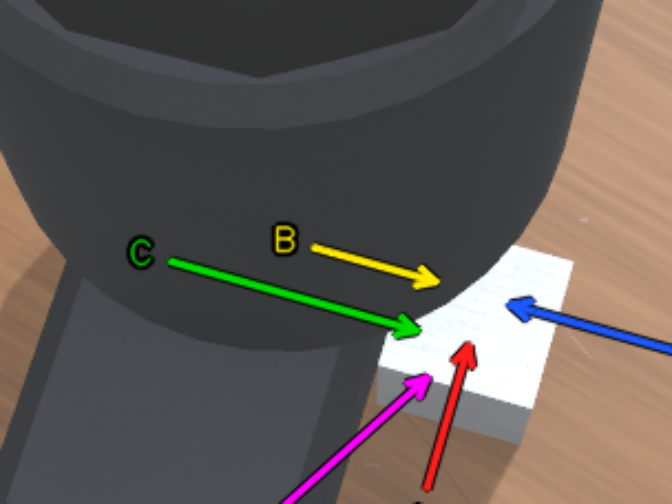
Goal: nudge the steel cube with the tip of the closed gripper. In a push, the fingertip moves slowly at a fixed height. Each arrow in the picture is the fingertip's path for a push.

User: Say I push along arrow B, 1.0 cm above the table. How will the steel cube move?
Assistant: It slides, and turns clockwise by about 10° (seen from above).
